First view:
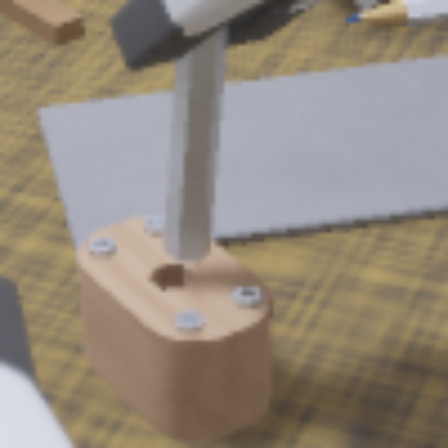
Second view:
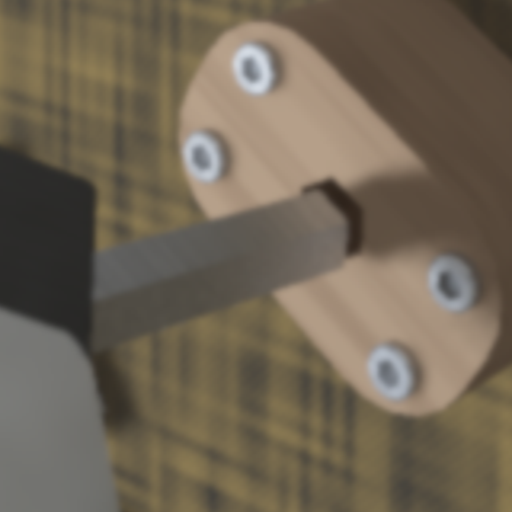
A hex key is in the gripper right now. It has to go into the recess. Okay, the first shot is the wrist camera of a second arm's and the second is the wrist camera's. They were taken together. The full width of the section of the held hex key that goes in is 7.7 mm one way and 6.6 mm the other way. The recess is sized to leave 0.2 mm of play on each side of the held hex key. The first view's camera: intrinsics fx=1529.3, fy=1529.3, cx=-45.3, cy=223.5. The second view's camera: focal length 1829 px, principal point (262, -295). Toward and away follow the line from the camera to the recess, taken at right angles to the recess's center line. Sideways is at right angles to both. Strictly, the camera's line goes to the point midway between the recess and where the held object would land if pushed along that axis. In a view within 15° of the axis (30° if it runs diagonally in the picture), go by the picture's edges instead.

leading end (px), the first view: (186, 254)
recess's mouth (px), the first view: (172, 277)
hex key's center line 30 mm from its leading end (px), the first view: (198, 85)
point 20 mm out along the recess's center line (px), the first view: (169, 174)
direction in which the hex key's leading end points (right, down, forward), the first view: [0.01, 0.88, 0.48]
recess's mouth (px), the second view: (331, 220)
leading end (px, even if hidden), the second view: (317, 233)
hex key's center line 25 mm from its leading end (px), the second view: (115, 296)
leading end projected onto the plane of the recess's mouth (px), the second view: (351, 217)
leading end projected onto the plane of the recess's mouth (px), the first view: (186, 277)
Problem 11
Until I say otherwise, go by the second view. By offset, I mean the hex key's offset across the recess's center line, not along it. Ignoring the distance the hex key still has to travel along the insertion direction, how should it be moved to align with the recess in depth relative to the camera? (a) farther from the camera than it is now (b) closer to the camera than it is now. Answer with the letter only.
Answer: a
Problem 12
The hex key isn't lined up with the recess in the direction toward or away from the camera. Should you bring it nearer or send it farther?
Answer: Farther
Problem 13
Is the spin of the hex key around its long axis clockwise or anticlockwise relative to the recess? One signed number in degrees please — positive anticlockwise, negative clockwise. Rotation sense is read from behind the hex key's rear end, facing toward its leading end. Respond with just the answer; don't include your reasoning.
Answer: 2
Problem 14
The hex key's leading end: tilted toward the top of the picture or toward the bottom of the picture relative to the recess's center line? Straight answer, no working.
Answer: down
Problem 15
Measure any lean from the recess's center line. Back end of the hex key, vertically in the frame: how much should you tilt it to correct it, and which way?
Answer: 5°, down
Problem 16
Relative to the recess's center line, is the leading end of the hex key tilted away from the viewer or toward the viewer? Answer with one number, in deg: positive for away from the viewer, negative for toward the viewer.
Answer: 5
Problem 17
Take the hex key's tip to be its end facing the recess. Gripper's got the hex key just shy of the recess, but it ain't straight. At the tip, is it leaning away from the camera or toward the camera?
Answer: Away
